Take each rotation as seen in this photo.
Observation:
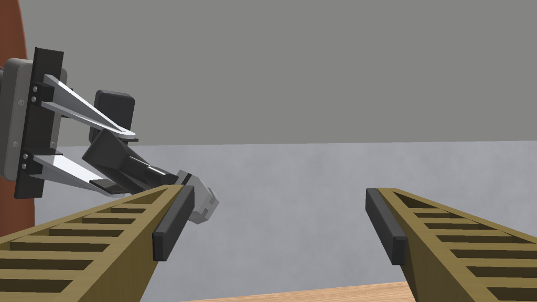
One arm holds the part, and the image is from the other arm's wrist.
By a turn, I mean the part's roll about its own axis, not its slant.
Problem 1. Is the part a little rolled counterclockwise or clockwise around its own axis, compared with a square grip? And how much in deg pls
clockwise, 31°
